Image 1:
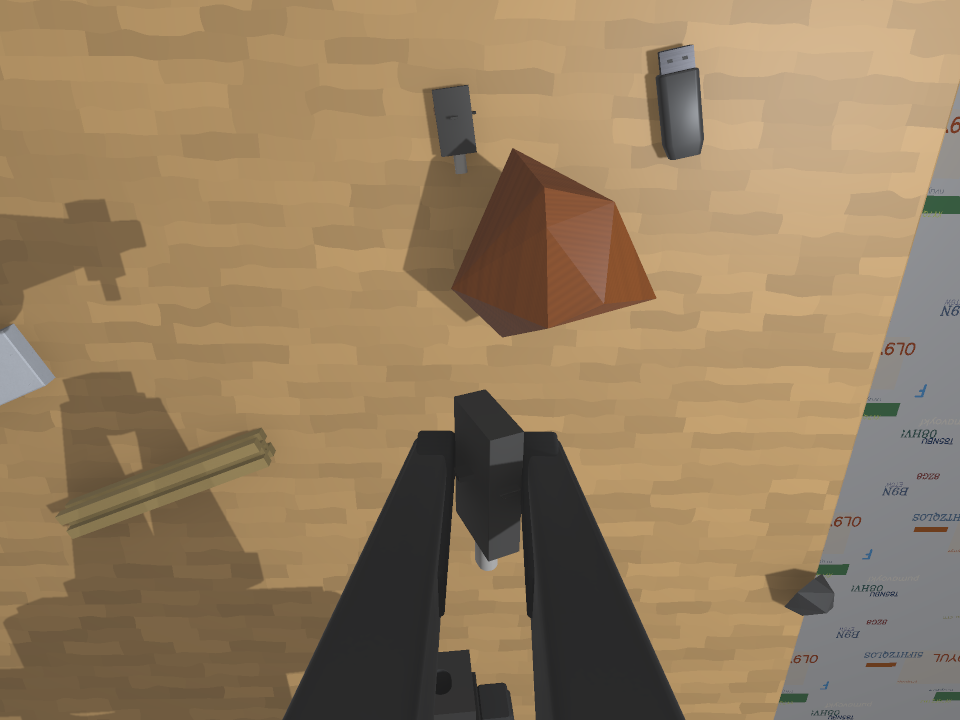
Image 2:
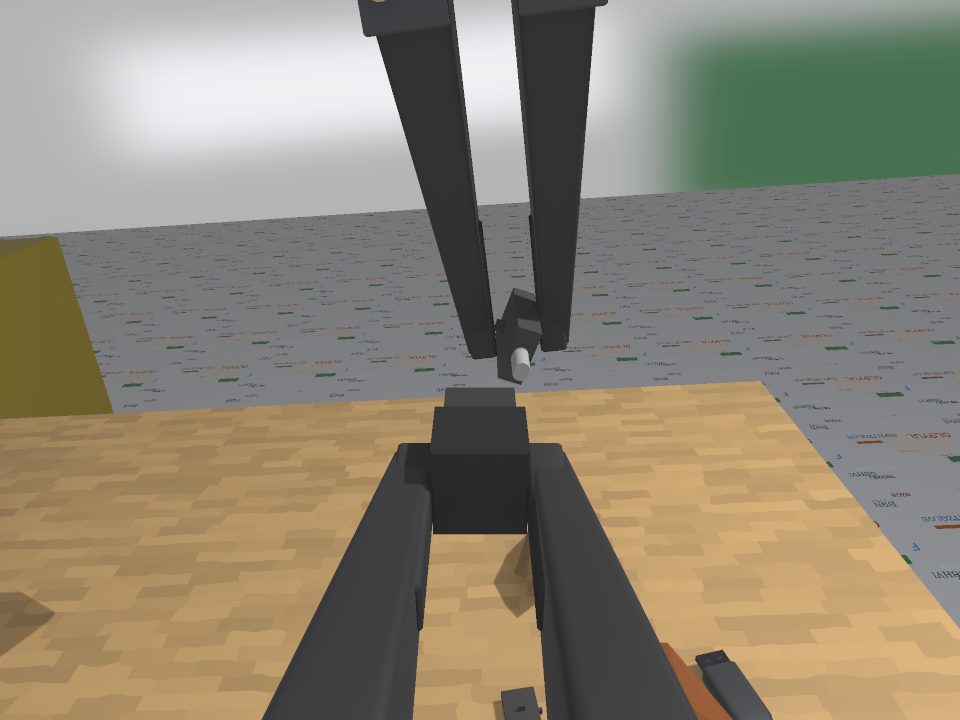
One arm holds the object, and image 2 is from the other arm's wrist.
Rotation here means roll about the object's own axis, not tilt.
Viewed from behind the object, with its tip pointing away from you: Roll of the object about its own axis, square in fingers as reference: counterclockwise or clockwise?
counterclockwise
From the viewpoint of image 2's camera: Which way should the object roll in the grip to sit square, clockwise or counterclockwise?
counterclockwise
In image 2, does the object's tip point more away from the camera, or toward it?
toward
